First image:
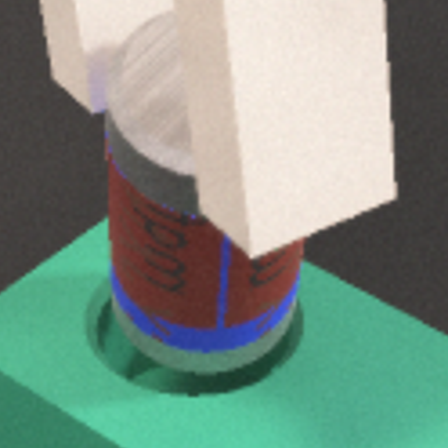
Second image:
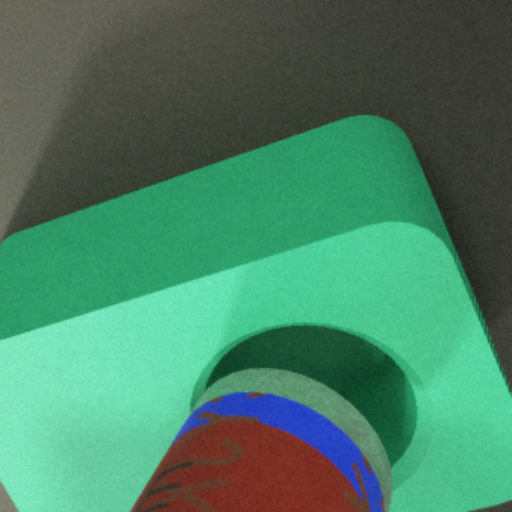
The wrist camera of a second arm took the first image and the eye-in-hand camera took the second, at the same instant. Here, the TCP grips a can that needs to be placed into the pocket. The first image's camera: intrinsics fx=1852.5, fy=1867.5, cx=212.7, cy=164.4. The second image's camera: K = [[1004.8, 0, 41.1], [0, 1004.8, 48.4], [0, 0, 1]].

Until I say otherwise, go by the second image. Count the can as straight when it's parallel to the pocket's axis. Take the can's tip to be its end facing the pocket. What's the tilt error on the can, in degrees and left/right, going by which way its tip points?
16° right
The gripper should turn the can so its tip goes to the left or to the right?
So the tip goes to the left.
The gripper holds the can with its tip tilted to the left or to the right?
The tip is tilted to the right.
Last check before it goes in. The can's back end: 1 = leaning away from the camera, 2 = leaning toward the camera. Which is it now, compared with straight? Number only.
2
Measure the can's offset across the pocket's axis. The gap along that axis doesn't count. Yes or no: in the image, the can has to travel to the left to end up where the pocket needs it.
No
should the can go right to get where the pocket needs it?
yes
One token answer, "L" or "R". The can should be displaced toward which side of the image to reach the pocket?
R
